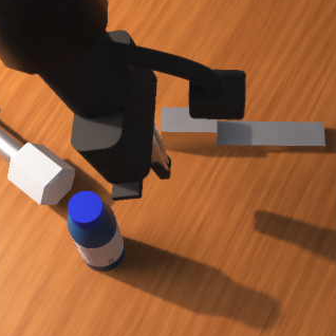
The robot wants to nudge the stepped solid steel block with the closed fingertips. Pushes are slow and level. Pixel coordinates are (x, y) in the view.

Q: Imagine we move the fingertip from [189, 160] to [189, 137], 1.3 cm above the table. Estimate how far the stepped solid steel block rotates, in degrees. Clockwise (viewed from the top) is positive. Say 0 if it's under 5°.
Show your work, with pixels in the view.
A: In the view, it goes mostly up.
The center of mass is at [220, 131].
The push's line passes left of the center of mass.
Pushing up, left of the center of mass, turns it clockwise.
Answer: 10
